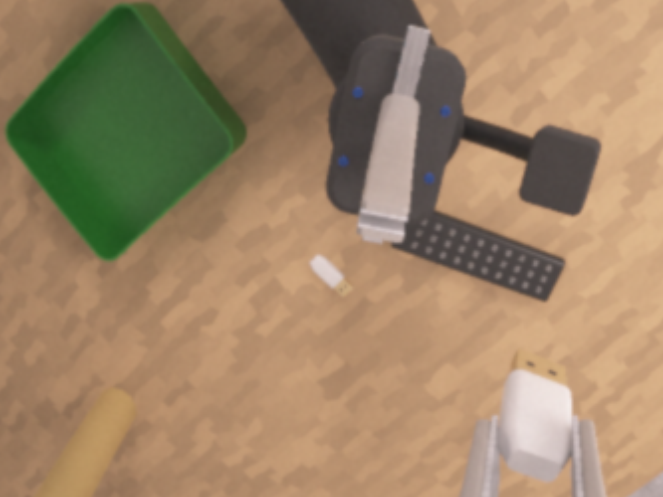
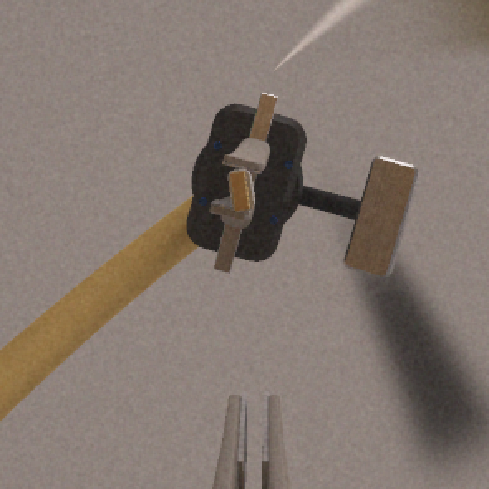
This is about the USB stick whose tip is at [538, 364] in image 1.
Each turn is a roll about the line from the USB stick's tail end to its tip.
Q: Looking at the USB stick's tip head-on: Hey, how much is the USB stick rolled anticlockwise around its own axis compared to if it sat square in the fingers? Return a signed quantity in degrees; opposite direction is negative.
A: +24
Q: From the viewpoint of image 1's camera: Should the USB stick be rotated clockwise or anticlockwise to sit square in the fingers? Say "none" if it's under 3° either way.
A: anticlockwise
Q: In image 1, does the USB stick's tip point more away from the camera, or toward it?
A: away
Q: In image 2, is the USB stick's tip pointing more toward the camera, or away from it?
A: toward
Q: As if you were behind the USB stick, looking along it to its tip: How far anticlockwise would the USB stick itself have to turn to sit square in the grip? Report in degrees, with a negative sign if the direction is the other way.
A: +24
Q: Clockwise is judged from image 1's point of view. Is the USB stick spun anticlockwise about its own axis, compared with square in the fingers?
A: no
